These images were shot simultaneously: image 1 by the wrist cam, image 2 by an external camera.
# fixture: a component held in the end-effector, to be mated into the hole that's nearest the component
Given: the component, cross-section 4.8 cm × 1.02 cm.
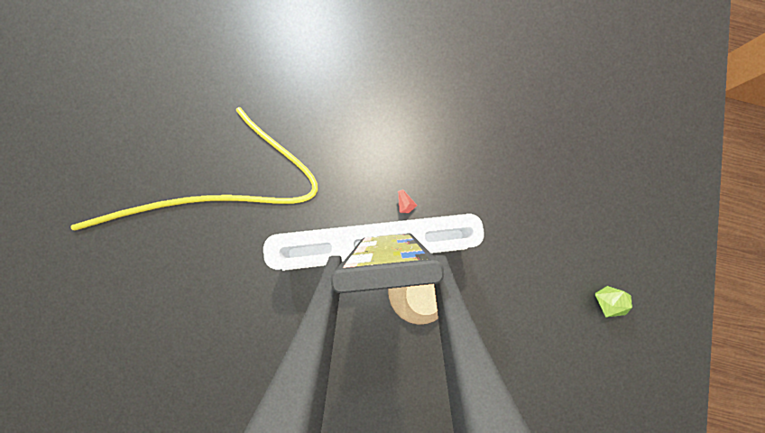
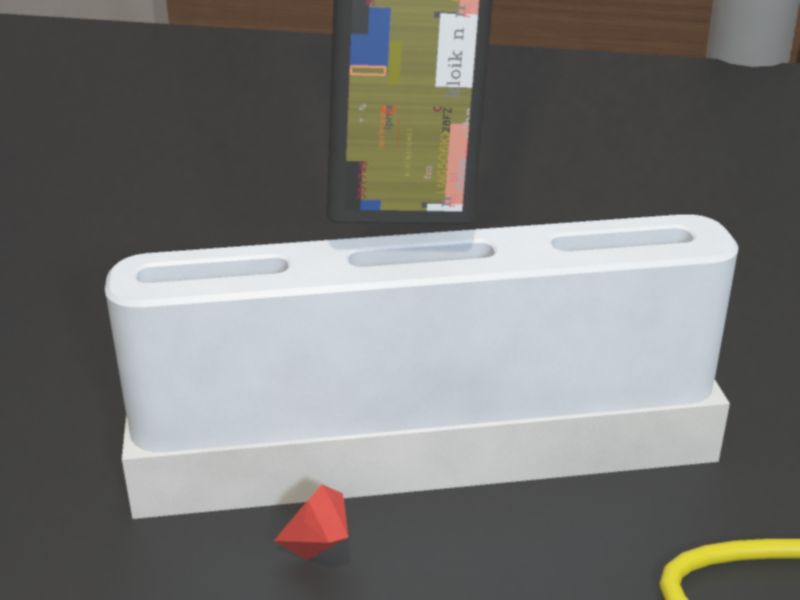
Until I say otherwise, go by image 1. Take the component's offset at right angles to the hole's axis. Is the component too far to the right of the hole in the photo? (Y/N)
Y
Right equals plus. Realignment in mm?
-7.0 mm
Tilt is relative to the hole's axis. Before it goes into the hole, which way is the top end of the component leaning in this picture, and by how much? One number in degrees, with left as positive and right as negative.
4°
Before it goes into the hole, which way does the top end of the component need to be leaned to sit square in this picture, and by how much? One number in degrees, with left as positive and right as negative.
-4°
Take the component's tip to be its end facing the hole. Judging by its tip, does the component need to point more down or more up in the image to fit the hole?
down
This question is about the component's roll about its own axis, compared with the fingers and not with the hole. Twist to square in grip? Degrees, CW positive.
+6°
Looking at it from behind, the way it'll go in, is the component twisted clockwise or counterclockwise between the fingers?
counterclockwise
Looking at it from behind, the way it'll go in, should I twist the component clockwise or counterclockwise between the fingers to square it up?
clockwise
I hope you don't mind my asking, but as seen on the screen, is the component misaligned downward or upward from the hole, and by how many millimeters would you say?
Upward, 1.0 mm
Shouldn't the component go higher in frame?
No
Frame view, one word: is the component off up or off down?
up
